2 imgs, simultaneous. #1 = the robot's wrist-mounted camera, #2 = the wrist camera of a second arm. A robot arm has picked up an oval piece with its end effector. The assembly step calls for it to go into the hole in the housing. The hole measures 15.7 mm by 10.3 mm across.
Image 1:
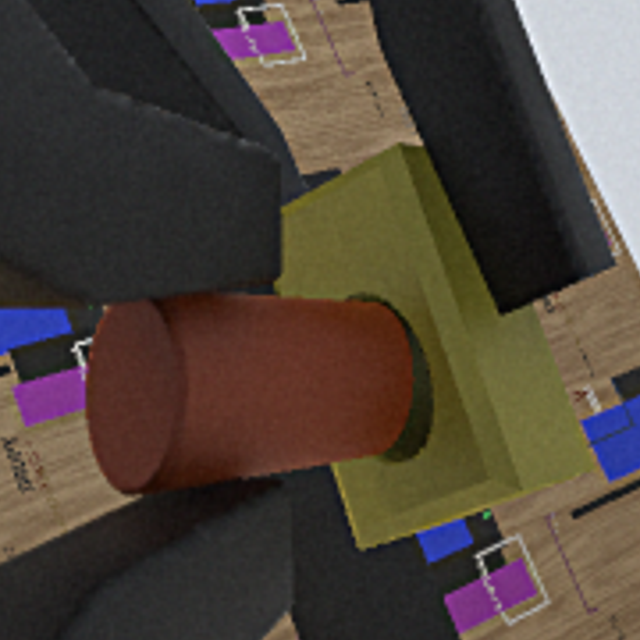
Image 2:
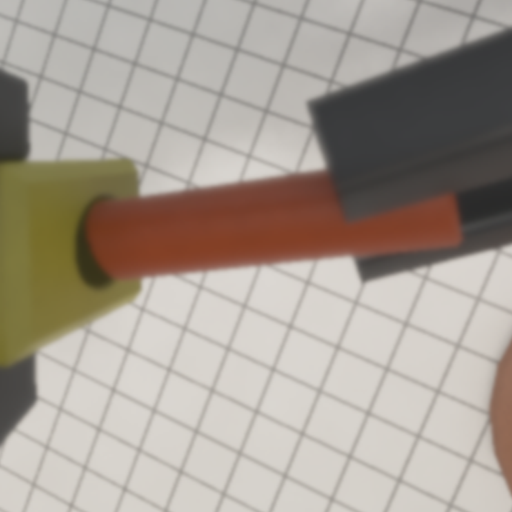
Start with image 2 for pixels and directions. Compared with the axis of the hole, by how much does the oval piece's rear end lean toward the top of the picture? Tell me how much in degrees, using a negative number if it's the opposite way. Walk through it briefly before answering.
Tip at (109, 242)
30 mm back along its center line: (386, 206)
If it were straight, that would be at (390, 247)
The difference has a component of 40.9 px toward the top of the picture
At about 10.18 px/mm, that's 40.9 / 10.18 = 4.0 mm
Its rear end leans asin(4.0 / 30) = 8° that way, so its tip points toward the bottom of the picture
Final answer: 8

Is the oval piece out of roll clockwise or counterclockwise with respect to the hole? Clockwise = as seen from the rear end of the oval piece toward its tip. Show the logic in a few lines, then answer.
Across its tip, its midline runs from (109, 211) to (109, 273)
Matched to the hole, that would run from (104, 210) to (114, 274)
So it's rolled about 22° clockwise
Final answer: Clockwise

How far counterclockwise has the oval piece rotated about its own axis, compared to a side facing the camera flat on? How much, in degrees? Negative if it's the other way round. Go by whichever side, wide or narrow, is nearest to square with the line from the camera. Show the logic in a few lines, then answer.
Across its tip, its midline runs from (109, 211) to (109, 273)
Square to the camera, that would run from (105, 209) to (114, 274)
So it's rolled about 18° clockwise
Final answer: -18

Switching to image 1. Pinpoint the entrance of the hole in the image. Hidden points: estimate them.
(378, 378)

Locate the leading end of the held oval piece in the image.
(373, 378)

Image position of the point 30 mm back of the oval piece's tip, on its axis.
(184, 388)

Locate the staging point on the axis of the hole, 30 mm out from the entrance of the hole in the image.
(149, 403)

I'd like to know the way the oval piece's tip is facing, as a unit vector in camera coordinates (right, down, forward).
[0.46, 0.09, 0.88]

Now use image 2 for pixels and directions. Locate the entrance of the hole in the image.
(104, 241)

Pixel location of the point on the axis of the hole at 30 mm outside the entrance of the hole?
(383, 247)

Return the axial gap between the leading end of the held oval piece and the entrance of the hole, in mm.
0.7 mm

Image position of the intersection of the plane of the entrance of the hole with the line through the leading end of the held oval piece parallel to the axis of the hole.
(104, 242)

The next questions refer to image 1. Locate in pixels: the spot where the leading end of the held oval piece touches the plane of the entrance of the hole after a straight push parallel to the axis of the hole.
(377, 378)
